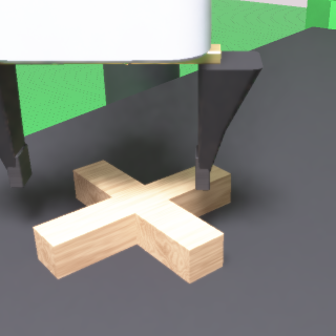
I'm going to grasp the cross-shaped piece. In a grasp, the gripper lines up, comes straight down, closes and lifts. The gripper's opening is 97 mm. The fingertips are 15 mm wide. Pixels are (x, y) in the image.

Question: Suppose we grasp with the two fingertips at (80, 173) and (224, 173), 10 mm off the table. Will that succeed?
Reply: No.
